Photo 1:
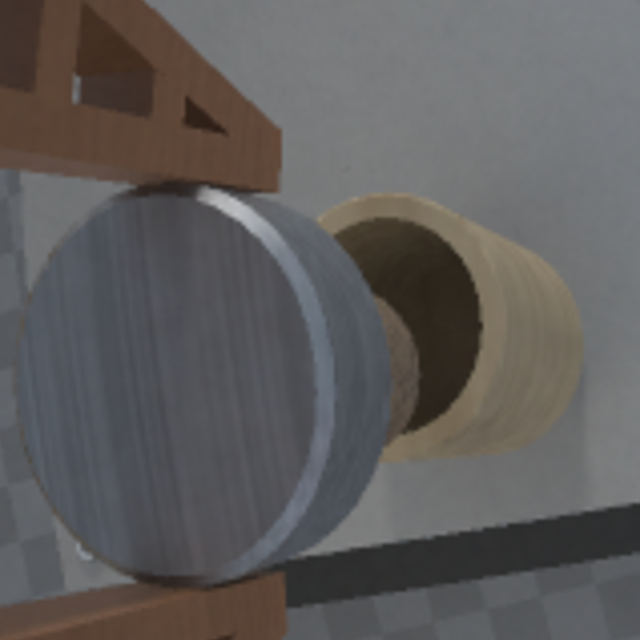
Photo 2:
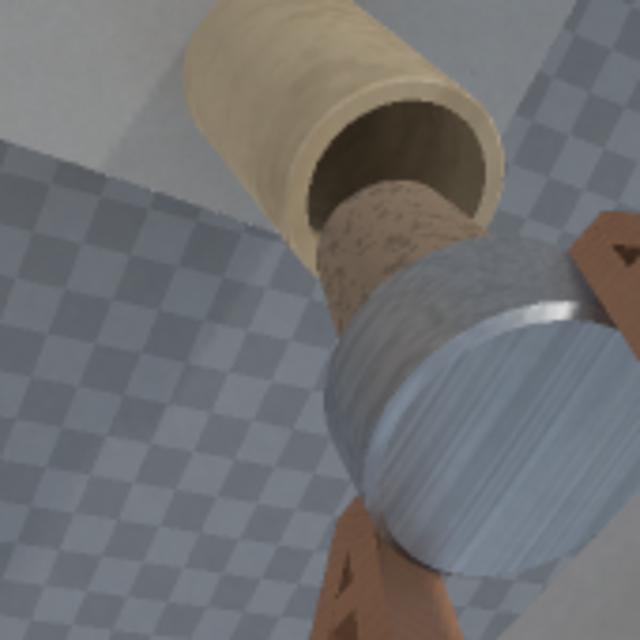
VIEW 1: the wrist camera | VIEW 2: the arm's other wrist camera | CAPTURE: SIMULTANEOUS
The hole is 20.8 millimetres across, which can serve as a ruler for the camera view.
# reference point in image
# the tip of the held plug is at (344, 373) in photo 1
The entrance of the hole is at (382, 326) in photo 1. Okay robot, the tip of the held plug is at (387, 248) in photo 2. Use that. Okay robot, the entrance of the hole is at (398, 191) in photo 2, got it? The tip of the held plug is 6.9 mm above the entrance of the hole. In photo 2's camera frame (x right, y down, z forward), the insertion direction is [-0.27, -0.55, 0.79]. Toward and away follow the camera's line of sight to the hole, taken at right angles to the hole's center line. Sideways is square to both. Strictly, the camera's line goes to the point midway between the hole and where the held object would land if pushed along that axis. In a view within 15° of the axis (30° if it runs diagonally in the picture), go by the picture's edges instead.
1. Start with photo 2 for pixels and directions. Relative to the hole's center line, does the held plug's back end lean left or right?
Left
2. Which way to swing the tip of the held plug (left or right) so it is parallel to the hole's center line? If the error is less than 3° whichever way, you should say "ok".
Left
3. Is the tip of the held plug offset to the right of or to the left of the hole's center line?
Left
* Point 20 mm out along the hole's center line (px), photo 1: (309, 311)
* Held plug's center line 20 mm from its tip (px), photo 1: (252, 380)
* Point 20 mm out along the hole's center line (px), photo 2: (481, 277)
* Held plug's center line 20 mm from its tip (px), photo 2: (458, 352)
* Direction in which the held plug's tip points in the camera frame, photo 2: [-0.21, -0.58, 0.79]
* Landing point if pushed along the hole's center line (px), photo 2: (362, 219)
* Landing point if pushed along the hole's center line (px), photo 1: (368, 376)
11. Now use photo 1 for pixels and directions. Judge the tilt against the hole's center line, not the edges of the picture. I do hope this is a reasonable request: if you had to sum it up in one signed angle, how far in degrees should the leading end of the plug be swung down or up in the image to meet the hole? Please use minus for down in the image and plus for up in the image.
-4°
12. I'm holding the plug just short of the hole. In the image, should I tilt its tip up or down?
Down
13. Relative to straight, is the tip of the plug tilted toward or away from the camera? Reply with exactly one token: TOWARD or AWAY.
TOWARD
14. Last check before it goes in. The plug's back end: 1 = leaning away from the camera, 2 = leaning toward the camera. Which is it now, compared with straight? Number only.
1
